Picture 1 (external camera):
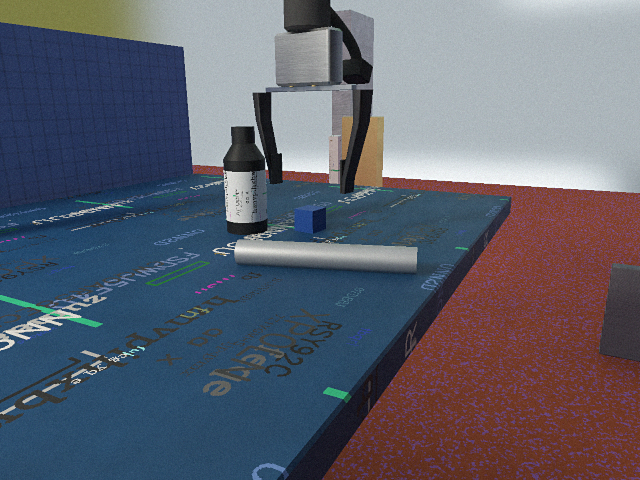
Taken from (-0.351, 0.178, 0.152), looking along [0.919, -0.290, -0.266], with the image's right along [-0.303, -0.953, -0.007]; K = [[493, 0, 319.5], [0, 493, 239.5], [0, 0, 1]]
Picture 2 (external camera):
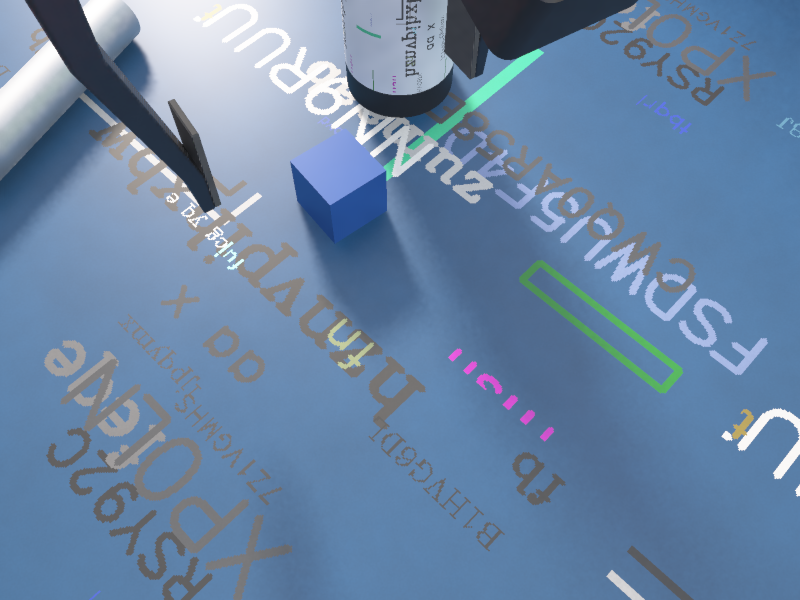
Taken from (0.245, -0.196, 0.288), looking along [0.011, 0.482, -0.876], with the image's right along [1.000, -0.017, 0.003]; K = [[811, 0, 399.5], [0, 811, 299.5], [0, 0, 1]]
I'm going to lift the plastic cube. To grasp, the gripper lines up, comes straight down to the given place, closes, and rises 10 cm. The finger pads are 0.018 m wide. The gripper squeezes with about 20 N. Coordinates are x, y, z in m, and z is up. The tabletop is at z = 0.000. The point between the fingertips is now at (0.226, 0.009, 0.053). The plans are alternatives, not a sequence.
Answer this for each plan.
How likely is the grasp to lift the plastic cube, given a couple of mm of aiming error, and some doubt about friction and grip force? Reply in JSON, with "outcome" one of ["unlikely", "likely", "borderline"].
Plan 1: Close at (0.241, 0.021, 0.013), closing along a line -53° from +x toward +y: {"outcome": "borderline"}
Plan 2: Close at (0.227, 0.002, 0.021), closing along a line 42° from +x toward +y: {"outcome": "likely"}
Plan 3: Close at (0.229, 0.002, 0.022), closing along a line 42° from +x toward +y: {"outcome": "likely"}
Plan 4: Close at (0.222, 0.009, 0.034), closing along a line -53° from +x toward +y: {"outcome": "unlikely"}
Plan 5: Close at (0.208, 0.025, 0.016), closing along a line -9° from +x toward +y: {"outcome": "unlikely"}
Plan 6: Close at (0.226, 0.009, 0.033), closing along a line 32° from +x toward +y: {"outcome": "unlikely"}
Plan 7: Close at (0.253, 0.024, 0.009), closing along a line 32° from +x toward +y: {"outcome": "likely"}
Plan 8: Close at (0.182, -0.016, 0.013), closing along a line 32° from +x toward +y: {"outcome": "unlikely"}
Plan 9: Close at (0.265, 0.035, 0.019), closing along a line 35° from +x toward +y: {"outcome": "unlikely"}
